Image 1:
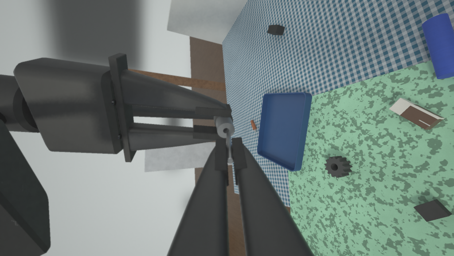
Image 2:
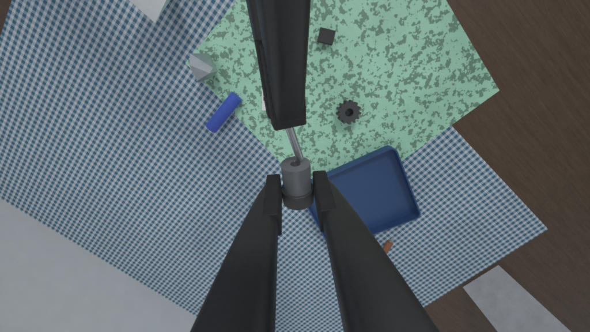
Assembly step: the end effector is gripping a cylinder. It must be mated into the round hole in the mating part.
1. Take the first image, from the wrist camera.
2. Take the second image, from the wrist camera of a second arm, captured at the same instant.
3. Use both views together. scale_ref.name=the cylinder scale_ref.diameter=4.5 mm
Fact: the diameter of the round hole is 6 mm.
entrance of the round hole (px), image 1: (226, 130)
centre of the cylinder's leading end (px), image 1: (228, 134)
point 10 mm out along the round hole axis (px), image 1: (227, 136)
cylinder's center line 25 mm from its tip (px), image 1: (229, 144)
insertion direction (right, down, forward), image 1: [-0.14, -0.52, 0.84]
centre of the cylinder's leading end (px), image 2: (300, 159)
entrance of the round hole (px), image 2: (295, 163)
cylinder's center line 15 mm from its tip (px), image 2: (293, 139)
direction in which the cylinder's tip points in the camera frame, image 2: [0.27, 0.71, 0.65]
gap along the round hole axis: 0.8 mm
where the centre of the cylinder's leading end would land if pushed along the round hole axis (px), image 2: (300, 160)
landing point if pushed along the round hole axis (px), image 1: (228, 133)
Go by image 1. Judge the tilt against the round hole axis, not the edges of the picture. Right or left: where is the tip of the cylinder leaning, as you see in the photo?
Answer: right
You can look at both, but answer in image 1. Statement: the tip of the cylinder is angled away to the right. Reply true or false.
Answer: true
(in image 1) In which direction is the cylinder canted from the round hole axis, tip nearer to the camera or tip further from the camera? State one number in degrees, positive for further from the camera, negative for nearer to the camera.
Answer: +15
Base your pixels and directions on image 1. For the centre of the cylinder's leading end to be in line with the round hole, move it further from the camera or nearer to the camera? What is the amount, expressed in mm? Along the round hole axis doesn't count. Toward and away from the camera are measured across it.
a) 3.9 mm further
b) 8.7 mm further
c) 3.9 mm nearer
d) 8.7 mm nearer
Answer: c
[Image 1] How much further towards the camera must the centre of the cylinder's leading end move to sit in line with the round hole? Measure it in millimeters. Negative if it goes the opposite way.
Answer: +3.9
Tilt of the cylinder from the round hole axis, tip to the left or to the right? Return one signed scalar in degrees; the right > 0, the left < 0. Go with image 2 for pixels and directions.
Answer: +12
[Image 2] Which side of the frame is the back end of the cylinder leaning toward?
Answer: Left
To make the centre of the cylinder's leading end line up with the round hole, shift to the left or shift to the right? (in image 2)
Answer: left
